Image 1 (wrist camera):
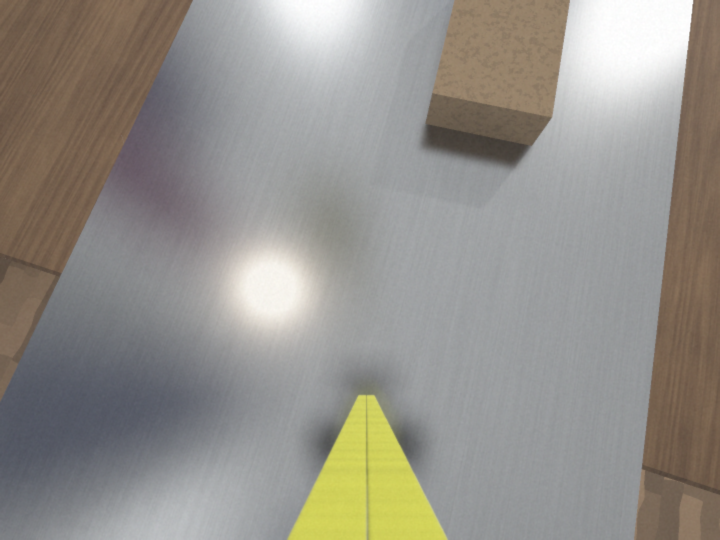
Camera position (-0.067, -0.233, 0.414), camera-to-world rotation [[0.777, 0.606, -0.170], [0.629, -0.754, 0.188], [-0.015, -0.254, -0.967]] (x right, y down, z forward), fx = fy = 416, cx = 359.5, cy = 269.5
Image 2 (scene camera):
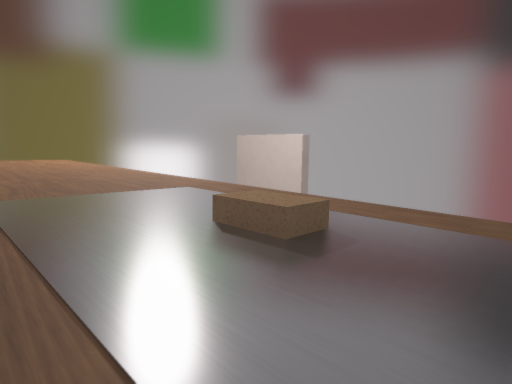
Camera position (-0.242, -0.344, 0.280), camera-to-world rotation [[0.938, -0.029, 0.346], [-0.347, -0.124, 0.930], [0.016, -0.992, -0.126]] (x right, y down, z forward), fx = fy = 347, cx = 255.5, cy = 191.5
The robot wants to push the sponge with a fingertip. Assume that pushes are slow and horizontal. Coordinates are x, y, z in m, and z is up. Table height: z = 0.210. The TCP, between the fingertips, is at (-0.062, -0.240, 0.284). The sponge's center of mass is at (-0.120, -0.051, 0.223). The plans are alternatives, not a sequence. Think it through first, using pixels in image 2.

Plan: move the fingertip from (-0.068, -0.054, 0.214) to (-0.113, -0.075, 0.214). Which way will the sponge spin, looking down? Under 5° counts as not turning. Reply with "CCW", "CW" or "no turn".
Center of mass: (268, 210)
Path: (319, 217) to (286, 224)
Looking along the push, its line passes 0.024 m left of the center of mass.
Pushing on the left turns it clockwise.
Answer: CW

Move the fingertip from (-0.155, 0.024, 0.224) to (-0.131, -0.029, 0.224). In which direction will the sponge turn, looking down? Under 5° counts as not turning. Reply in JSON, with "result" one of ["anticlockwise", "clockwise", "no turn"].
Center of mass: (268, 210)
Path: (212, 199) to (250, 206)
The line of the push goes through the center of mass.
That leaves almost no lever to turn it.
Answer: {"result": "no turn"}

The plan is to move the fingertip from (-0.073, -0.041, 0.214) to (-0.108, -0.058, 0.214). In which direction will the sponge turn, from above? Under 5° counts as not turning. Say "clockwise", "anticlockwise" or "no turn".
Center of mass: (268, 210)
Path: (308, 215) to (283, 220)
Looking along the push, its line passes 0.011 m left of the center of mass.
Pushing on the left turns it clockwise.
Answer: clockwise

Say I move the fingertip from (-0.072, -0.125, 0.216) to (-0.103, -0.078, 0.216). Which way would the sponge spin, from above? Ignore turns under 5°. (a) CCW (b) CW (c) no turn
Center of mass: (268, 210)
Path: (361, 233) to (298, 222)
The line of the push goes through the center of mass.
That leaves almost no lever to turn it.
Answer: c
